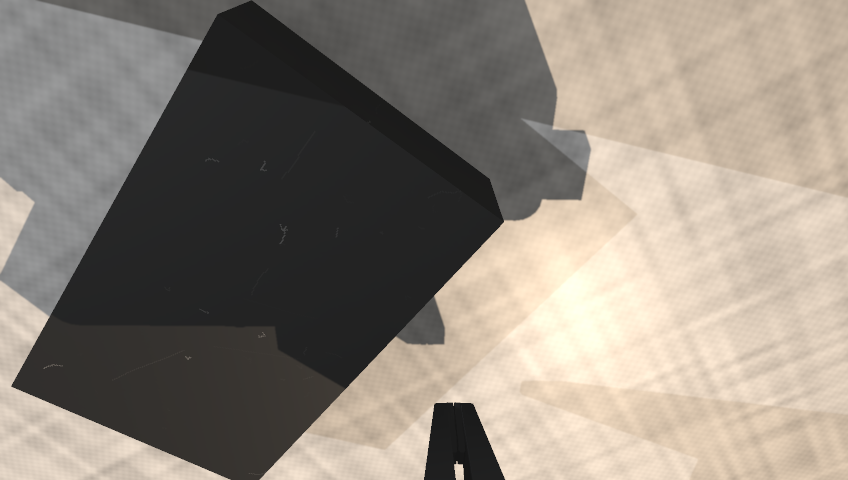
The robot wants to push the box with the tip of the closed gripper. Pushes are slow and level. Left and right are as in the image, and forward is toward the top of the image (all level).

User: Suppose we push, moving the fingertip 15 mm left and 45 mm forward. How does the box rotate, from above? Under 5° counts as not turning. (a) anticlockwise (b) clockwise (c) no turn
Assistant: a

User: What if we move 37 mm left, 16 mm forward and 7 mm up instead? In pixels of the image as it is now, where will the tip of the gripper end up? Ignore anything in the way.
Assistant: (285, 383)
